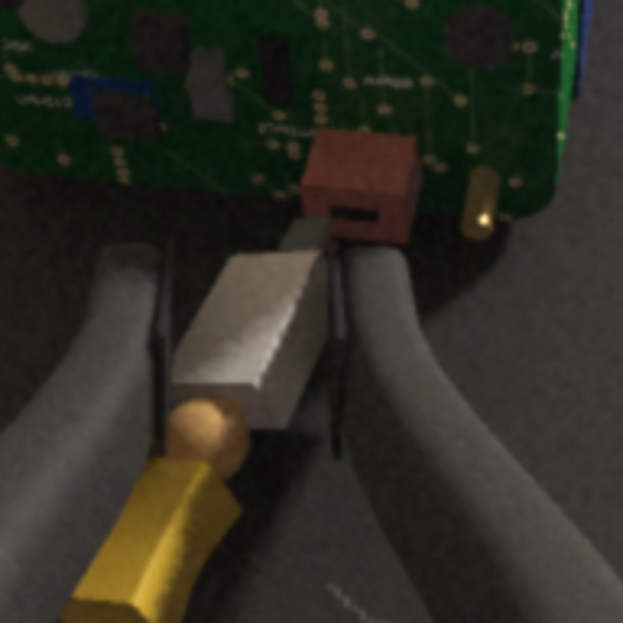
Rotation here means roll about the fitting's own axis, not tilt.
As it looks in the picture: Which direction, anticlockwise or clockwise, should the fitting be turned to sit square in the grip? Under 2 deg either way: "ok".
clockwise
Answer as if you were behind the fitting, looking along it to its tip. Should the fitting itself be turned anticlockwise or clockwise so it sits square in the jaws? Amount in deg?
30 deg clockwise
